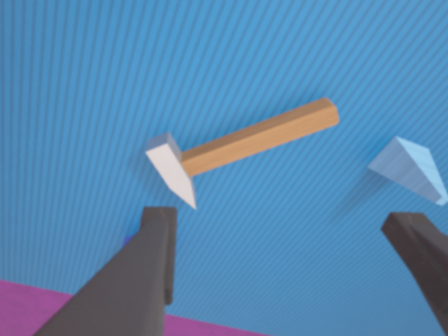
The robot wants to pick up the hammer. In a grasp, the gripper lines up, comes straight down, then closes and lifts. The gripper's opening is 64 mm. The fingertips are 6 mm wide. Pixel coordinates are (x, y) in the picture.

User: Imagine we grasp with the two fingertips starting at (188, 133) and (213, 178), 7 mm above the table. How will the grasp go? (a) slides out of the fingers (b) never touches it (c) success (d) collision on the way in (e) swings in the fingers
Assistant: c
